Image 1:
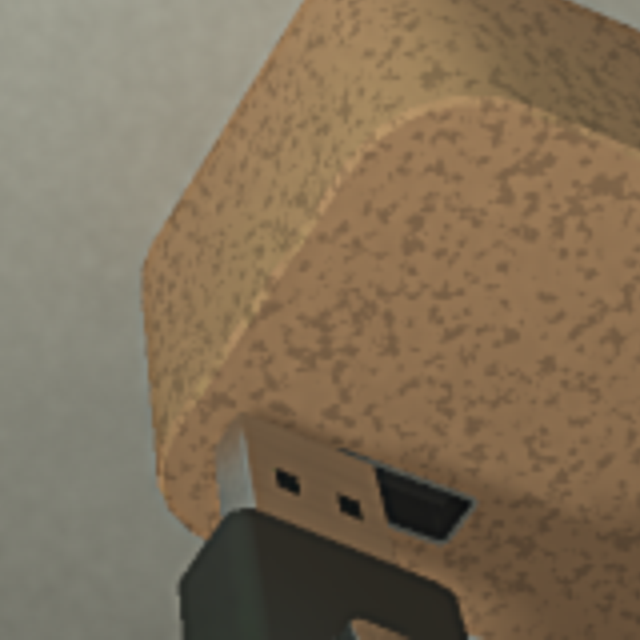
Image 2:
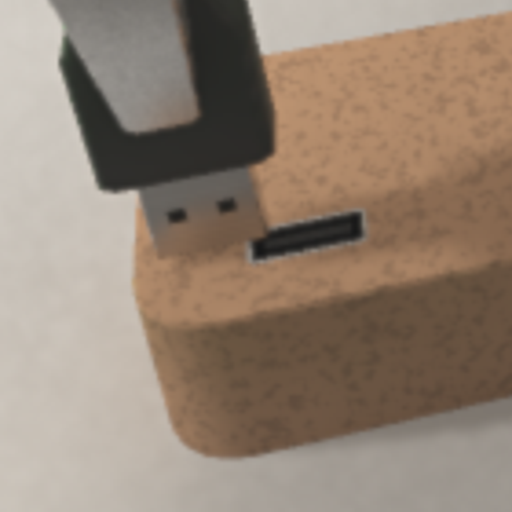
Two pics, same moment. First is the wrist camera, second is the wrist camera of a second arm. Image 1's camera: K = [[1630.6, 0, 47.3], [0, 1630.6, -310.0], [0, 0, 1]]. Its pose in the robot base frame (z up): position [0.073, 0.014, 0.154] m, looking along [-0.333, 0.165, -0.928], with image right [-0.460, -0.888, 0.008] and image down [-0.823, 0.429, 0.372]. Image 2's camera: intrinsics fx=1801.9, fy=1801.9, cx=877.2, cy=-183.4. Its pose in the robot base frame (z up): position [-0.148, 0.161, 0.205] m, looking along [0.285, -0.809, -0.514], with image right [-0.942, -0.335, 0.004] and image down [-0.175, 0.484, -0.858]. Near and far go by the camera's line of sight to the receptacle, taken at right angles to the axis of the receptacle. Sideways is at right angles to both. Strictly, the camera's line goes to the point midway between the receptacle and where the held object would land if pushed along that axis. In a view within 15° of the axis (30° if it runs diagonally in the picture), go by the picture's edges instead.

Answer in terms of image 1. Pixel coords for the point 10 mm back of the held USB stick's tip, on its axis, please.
(312, 564)

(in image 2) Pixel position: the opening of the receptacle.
(307, 236)

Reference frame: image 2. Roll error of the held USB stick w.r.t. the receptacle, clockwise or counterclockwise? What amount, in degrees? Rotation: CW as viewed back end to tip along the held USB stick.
clockwise, 1.1°

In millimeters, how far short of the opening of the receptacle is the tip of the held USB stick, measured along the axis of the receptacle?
1.3 mm

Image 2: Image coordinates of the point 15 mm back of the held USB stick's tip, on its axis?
(184, 132)

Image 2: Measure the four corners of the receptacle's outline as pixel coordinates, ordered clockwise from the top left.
(251, 233), (361, 210), (363, 239), (251, 262)

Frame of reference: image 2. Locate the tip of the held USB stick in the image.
(213, 236)

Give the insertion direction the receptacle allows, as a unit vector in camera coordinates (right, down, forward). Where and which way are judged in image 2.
[0.00, 0.86, 0.51]

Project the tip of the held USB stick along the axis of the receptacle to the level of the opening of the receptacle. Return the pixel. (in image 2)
(215, 245)

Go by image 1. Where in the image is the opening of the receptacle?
(391, 497)

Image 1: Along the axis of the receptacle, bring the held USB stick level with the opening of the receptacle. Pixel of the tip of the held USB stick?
(290, 443)

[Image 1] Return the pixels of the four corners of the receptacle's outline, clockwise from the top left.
(338, 451), (473, 501), (442, 541), (308, 493)

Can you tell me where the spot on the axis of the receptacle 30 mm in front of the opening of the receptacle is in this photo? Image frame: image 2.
(262, 27)

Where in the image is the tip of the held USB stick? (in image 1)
(293, 456)

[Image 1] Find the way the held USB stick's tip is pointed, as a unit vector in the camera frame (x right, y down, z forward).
[0.00, -0.33, 0.95]

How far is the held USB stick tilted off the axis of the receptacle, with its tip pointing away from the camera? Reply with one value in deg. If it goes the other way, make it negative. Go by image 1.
+2.9
